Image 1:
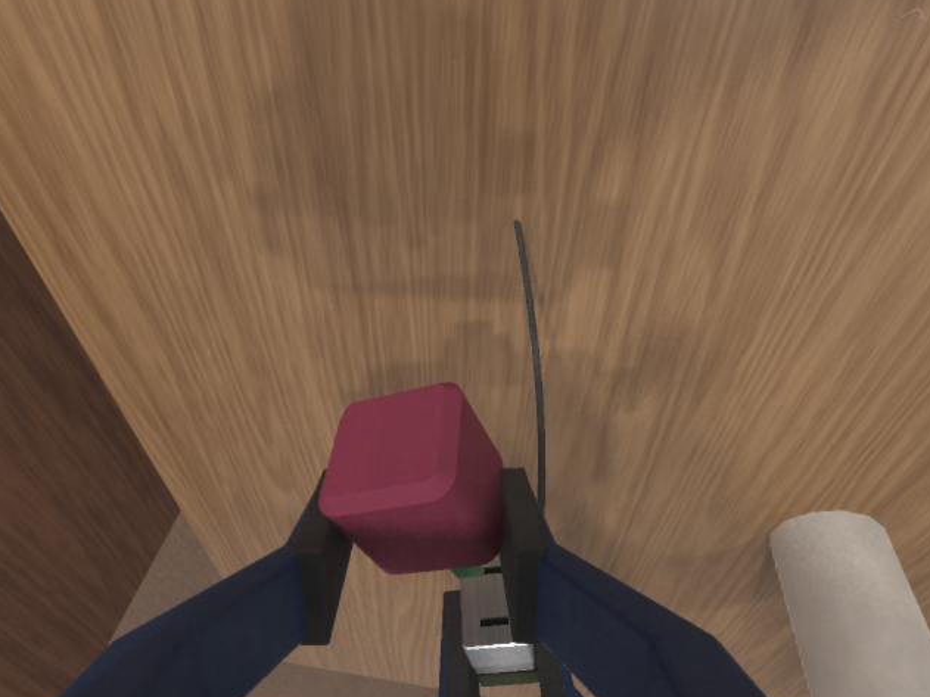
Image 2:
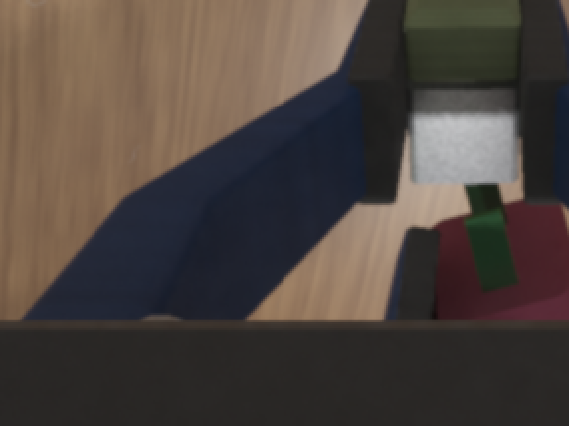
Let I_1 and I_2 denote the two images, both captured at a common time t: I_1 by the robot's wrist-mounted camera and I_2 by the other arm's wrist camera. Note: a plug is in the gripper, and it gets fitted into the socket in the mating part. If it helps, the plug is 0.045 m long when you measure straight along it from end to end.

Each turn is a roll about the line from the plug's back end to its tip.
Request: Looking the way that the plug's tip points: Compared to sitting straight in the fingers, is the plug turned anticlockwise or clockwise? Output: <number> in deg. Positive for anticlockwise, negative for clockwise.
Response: -6
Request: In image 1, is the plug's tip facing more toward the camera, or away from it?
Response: away
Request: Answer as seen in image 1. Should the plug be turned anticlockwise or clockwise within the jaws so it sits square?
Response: anticlockwise
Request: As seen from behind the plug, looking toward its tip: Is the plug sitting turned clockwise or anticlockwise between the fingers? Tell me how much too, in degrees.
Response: 6 degrees clockwise
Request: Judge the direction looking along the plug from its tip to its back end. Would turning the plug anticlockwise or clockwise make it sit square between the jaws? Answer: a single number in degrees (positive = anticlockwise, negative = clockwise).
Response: -6
